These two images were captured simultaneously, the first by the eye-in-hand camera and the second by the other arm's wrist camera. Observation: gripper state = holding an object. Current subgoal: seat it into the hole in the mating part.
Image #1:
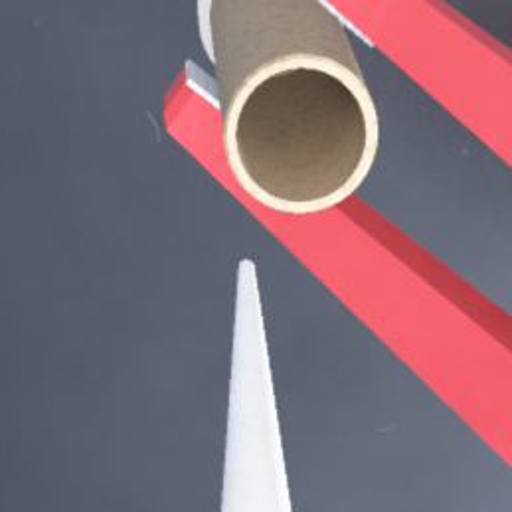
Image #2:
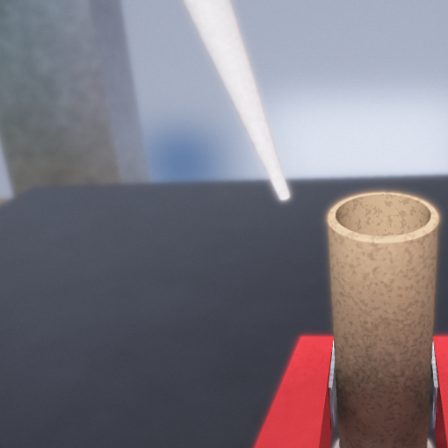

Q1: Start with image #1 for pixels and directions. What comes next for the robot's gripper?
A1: Tilt the object's rear end 4 degrees right and 15 degrees to the near side, pivoting on its tip. Shift the object 9 mm right and 12 mm to the near side. Then guide it straight in.
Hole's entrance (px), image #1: [301, 136]
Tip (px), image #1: [246, 266]
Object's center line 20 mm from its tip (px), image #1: [250, 385]
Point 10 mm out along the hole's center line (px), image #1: [308, 166]
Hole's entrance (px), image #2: [383, 214]
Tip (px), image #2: [284, 196]
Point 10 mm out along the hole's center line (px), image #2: [383, 150]
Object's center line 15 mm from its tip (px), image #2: [246, 100]
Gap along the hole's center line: 4 mm
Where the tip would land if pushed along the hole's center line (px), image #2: [287, 222]
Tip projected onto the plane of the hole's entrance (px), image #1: [244, 252]
